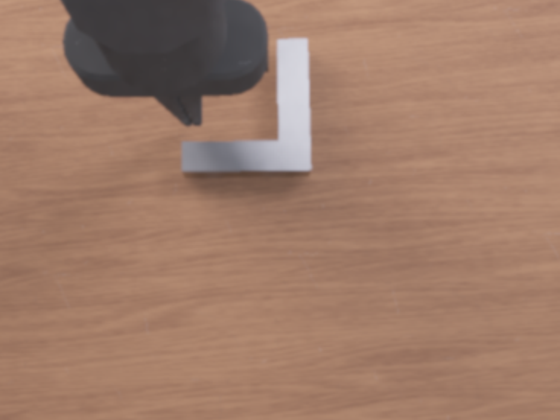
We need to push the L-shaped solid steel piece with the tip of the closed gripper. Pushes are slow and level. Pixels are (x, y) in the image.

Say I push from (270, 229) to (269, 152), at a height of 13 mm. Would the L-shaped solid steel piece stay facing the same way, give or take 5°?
Yes
